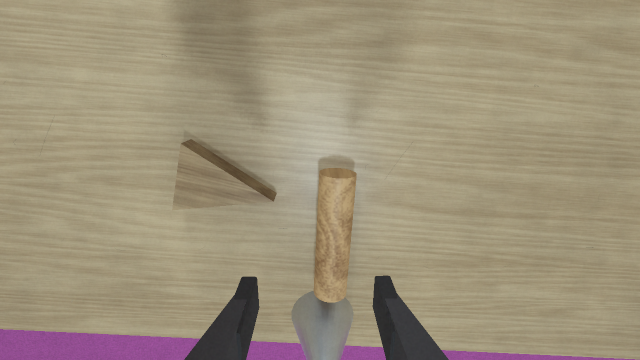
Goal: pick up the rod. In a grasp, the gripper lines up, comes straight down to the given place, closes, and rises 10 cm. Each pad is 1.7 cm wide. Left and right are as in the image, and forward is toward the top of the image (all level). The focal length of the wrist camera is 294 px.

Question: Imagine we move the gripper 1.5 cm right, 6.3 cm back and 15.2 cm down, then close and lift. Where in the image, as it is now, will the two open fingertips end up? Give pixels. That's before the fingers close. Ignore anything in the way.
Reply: (302, 245) and (357, 245)

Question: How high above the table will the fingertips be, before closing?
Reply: 1.6 cm

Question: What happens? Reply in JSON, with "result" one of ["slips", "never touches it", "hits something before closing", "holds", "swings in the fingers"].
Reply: {"result": "holds"}

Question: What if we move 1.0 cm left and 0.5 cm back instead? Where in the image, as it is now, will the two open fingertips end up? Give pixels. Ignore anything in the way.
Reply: (239, 300) and (353, 299)

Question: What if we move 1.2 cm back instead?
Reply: (259, 311) and (372, 310)

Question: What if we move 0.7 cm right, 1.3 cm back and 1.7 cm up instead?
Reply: (269, 340) and (394, 338)

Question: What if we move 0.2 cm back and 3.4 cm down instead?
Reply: (269, 257) and (362, 257)
